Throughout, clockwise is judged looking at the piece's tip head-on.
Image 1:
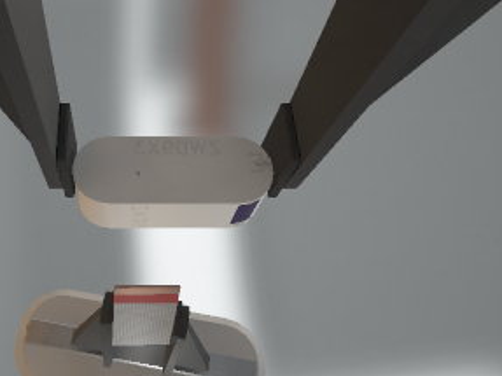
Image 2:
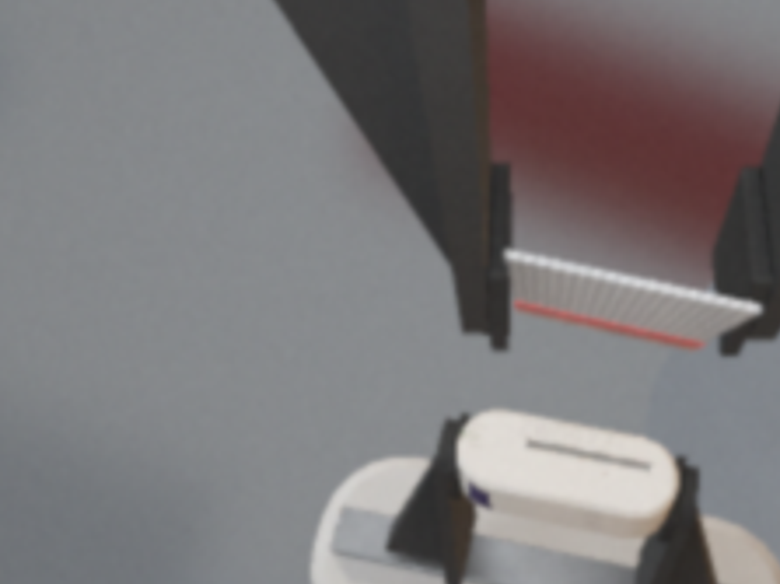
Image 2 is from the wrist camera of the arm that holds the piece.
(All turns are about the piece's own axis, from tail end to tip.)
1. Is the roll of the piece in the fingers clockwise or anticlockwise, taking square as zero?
Anticlockwise

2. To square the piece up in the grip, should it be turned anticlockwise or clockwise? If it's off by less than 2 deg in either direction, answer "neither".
Clockwise
